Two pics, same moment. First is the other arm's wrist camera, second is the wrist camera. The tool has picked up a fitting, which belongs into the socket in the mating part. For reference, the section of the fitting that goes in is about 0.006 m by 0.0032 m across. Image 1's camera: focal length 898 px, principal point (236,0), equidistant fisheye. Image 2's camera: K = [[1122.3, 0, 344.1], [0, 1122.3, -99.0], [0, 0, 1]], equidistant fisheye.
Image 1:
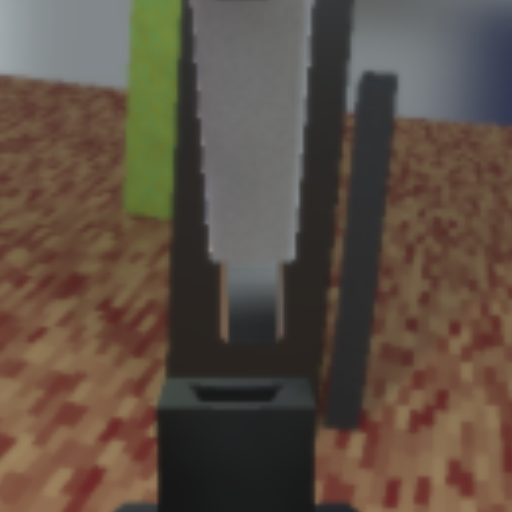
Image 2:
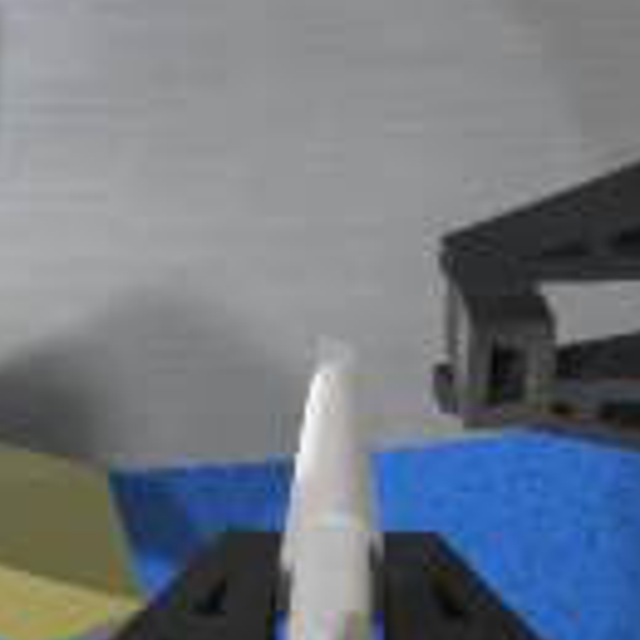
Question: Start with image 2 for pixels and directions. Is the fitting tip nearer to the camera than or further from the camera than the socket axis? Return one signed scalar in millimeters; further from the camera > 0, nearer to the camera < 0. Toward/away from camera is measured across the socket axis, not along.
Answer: -4.5

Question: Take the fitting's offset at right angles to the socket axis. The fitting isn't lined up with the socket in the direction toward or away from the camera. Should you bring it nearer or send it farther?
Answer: Farther

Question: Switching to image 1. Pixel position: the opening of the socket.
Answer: (236,392)

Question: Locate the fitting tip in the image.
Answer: (252,340)

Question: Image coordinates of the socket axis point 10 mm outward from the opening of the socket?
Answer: (236,264)

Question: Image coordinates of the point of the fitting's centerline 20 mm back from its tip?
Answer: (252,127)

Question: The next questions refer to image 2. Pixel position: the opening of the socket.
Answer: (510,378)

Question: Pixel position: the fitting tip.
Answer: (336,365)

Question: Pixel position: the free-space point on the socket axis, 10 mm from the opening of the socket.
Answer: (526,424)

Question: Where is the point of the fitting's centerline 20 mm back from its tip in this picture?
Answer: (333,467)

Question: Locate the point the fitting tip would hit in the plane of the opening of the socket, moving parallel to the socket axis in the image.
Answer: (336,363)

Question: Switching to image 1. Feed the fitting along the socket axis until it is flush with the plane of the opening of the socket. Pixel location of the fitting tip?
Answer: (252,344)

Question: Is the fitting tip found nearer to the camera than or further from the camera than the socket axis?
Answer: further

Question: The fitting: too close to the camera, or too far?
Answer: Too far
